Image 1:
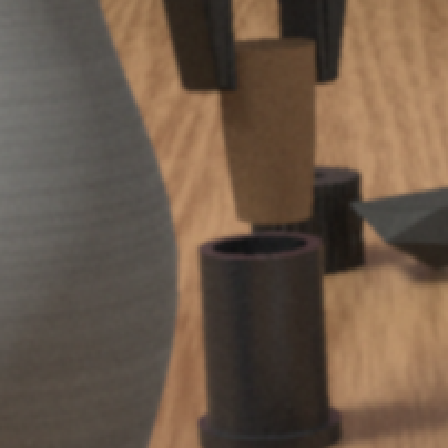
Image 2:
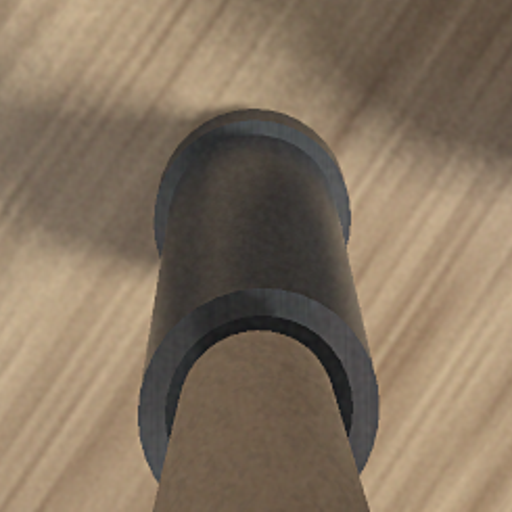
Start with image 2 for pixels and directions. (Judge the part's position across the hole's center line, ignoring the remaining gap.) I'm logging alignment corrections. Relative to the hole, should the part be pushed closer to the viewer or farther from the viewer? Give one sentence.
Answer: It should be pushed farther from the viewer.

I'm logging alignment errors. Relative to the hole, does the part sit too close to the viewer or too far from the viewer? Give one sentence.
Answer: It sits too close to the viewer.

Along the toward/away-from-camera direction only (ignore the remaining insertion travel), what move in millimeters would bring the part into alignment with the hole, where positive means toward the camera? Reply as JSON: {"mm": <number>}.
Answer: {"mm": -4.9}
